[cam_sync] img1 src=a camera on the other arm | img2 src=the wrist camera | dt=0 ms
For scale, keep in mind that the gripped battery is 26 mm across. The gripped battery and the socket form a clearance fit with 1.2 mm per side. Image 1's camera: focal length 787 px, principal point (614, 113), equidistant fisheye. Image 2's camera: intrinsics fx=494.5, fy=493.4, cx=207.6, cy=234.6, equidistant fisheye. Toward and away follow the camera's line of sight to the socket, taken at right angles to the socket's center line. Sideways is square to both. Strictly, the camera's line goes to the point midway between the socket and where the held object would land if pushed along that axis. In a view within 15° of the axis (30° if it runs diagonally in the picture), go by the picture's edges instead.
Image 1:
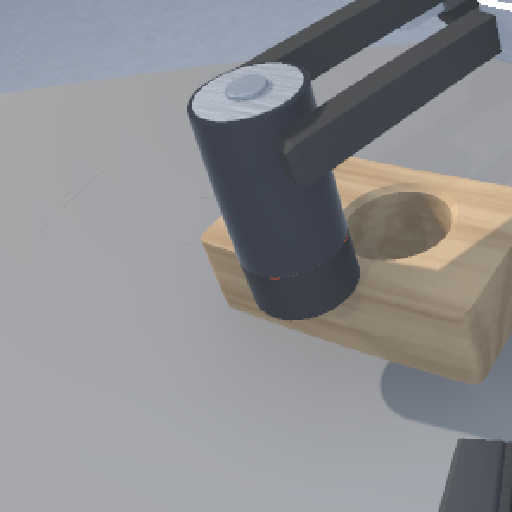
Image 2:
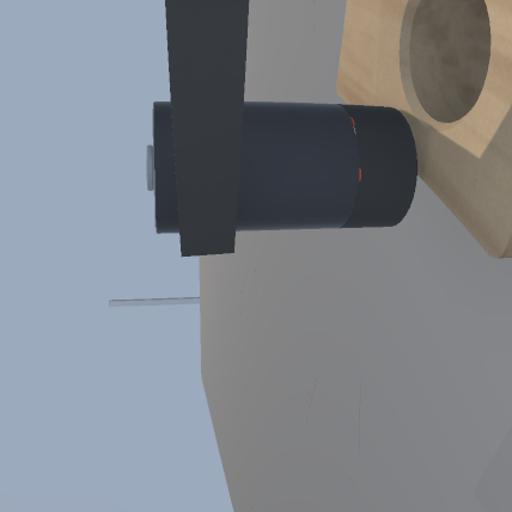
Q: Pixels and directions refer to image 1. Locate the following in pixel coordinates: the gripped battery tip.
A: (306, 282)
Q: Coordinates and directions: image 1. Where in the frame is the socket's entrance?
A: (396, 219)
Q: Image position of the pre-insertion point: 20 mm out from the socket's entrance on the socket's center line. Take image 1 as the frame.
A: (381, 152)
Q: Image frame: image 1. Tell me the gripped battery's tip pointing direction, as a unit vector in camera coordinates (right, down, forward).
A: [0.03, 0.86, 0.51]
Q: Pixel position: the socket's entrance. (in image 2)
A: (438, 46)
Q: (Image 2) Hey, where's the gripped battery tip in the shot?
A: (388, 166)
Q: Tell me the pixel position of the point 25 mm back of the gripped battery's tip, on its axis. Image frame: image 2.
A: (278, 166)
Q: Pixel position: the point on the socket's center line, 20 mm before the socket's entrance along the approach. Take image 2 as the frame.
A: (339, 35)
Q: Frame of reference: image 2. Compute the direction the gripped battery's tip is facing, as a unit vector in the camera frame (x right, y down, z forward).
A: [0.99, -0.03, 0.11]
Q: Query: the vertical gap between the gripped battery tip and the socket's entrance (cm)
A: 0.1
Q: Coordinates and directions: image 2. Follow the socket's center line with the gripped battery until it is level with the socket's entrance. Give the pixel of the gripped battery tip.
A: (393, 167)
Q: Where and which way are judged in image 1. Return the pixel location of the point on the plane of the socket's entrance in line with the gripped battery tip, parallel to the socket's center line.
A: (307, 286)
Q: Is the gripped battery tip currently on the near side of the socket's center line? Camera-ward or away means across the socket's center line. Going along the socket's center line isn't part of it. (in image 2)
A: no
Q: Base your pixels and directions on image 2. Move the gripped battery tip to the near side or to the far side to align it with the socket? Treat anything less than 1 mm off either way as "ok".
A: near side
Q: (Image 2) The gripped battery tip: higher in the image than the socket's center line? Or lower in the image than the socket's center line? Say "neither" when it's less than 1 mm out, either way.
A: lower
